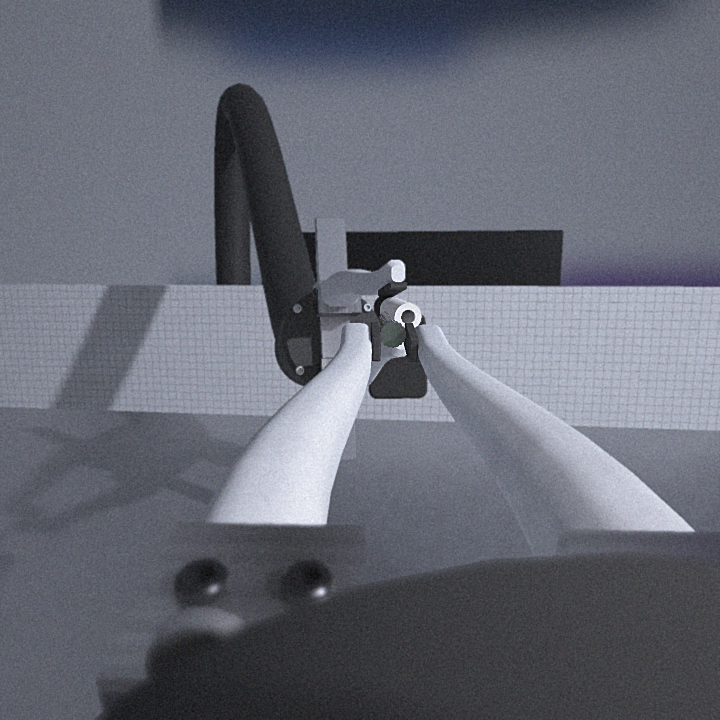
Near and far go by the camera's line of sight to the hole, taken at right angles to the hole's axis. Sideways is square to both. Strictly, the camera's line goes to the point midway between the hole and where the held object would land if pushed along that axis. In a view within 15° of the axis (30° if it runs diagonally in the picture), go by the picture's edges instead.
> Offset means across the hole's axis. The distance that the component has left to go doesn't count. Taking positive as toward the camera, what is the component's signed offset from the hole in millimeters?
+7.6 mm
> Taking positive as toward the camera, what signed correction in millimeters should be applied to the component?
-7.6 mm
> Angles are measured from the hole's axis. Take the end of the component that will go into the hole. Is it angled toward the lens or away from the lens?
Away from the lens
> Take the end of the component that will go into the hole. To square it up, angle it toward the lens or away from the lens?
Toward the lens
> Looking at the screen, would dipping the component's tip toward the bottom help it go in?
Yes
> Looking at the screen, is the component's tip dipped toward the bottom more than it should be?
No
